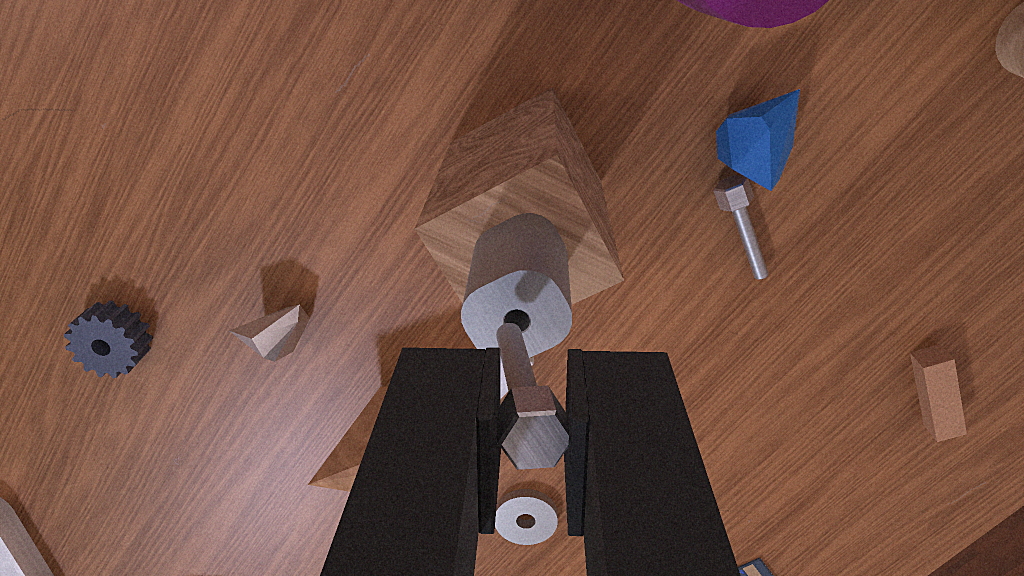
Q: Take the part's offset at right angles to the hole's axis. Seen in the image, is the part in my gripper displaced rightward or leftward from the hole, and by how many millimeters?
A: Leftward, 1.5 mm

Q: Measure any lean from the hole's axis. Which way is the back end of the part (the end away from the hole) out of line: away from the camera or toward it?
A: Toward it

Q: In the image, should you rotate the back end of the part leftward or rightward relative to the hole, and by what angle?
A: Leftward, 8°

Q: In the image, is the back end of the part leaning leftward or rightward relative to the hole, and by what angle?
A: Rightward, 8°
